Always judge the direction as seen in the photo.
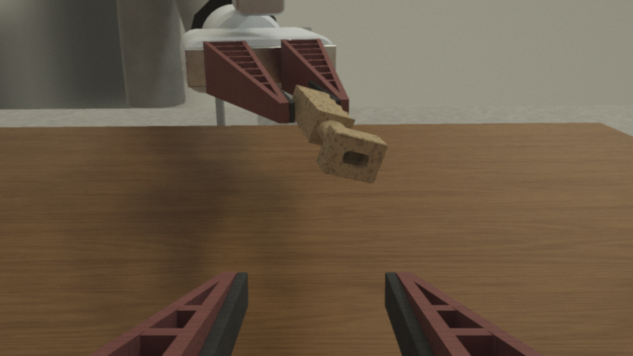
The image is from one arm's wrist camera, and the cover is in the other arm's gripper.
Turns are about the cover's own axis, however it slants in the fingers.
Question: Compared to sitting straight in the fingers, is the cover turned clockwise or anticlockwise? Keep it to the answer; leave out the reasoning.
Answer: clockwise

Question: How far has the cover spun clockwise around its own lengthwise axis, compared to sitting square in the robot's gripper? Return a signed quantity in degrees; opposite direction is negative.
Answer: 18
